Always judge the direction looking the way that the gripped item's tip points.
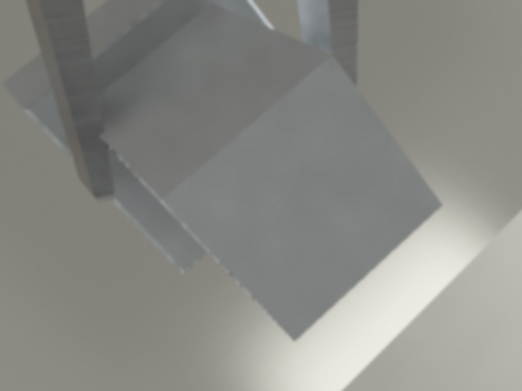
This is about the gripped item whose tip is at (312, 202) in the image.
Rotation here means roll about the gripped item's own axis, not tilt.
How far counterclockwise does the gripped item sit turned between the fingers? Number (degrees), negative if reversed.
-31

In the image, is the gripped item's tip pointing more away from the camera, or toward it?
Toward
